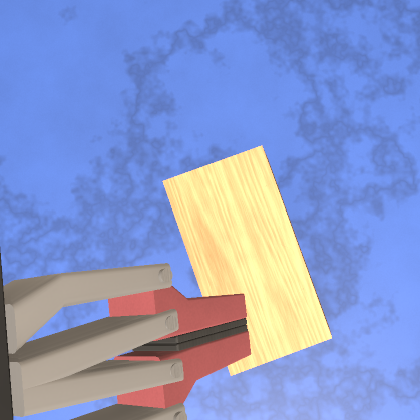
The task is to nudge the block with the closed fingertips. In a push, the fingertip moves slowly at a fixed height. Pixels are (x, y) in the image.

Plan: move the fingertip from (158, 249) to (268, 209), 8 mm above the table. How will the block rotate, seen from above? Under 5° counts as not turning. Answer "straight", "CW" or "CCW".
CW
